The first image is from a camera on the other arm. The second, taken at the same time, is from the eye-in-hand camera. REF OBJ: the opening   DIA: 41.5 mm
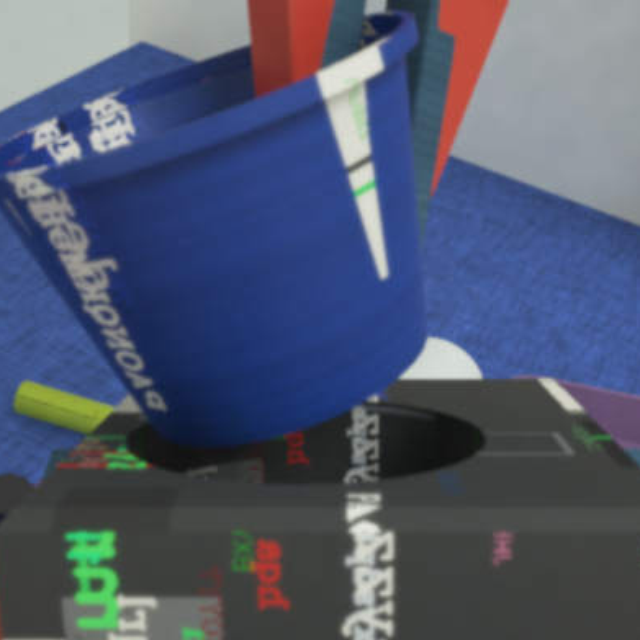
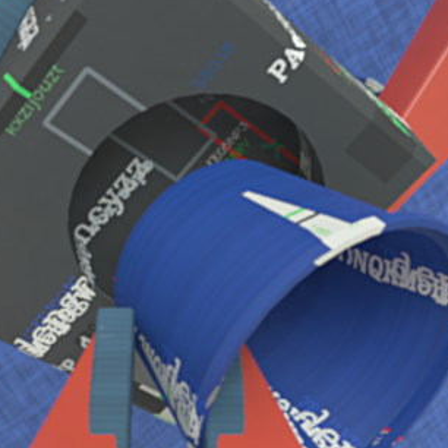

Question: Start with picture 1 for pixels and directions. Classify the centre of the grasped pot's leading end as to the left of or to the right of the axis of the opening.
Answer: Left

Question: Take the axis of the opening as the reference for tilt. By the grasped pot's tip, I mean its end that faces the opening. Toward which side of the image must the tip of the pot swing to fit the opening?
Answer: Left

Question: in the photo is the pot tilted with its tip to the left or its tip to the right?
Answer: right

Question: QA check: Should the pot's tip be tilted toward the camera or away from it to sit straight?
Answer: The tip should be tilted 13° toward the camera.

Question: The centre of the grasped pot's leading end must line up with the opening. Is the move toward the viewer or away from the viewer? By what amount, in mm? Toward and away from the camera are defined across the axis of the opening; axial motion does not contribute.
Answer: 2.7 mm toward

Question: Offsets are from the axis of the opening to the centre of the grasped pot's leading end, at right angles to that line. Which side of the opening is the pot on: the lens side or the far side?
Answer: the far side
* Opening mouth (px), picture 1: (306, 434)
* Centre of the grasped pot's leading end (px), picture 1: (288, 370)
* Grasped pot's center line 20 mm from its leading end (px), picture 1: (228, 206)
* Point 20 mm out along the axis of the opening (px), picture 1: (304, 259)
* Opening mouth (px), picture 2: (199, 217)
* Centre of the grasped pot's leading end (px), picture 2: (208, 260)
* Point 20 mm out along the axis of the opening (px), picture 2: (229, 290)
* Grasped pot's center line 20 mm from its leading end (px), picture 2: (288, 329)
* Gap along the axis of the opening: 7.1 mm
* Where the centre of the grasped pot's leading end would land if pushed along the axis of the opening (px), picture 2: (198, 235)
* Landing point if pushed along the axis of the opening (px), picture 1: (289, 429)

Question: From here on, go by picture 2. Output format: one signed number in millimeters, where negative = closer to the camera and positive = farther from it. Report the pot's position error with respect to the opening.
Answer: 3.2

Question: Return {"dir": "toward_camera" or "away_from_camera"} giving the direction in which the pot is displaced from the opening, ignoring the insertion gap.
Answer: {"dir": "away_from_camera"}
